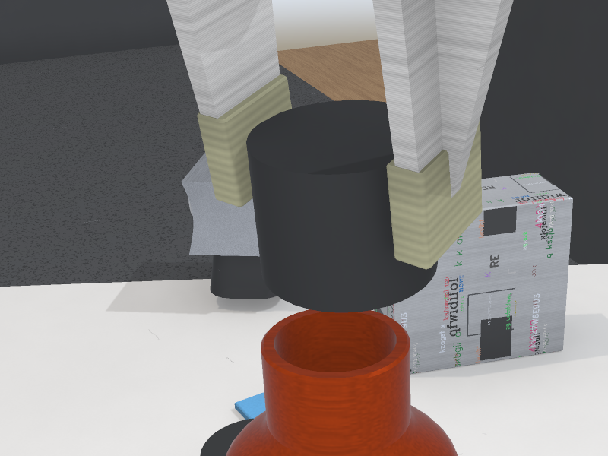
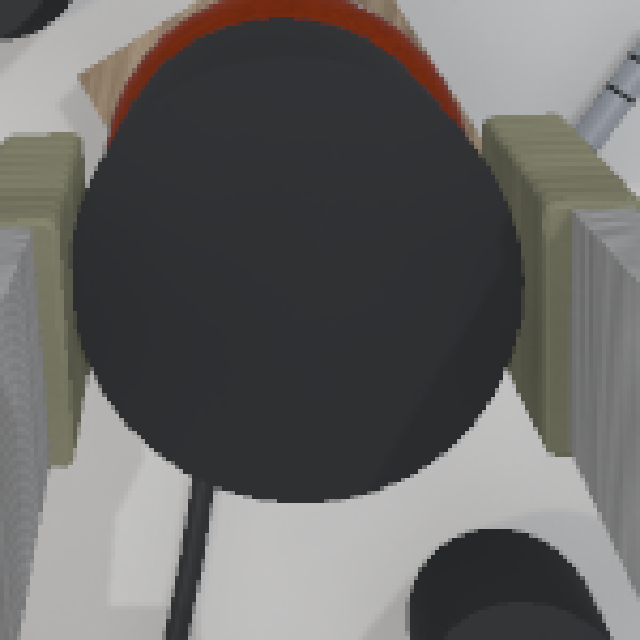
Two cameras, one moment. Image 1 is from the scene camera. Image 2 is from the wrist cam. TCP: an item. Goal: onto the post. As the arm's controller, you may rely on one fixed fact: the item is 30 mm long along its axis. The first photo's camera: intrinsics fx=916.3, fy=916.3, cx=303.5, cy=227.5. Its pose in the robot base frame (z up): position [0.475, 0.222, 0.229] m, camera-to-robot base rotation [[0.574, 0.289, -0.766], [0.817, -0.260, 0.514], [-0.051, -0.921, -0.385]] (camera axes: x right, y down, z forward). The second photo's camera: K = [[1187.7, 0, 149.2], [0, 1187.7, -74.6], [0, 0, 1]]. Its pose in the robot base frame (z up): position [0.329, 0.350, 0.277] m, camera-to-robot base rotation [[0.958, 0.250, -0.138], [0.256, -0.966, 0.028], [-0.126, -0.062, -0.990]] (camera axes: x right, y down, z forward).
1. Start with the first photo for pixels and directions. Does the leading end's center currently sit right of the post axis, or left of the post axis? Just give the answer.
right
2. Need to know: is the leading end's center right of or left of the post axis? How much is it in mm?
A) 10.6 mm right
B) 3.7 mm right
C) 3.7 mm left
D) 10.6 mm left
B
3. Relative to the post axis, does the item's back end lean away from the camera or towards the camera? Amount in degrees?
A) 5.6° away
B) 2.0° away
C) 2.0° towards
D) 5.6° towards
D
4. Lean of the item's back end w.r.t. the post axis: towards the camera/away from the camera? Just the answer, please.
towards
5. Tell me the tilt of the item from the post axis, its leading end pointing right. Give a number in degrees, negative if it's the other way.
1.5
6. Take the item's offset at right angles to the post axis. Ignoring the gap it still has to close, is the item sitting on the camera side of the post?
No
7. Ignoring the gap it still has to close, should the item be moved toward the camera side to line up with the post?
Yes
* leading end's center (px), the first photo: [349, 264]
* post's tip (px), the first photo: [335, 339]
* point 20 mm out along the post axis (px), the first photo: [331, 256]
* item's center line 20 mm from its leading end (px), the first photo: [343, 180]
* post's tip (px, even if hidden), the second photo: [281, 212]
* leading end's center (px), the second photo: [282, 189]
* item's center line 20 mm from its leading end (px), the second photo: [288, 244]
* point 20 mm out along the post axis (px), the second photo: [278, 245]
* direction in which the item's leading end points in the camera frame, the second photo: [0.09, -0.03, 1.00]
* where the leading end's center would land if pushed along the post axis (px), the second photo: [284, 168]
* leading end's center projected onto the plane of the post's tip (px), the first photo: [351, 330]
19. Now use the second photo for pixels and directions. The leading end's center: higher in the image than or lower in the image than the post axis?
higher
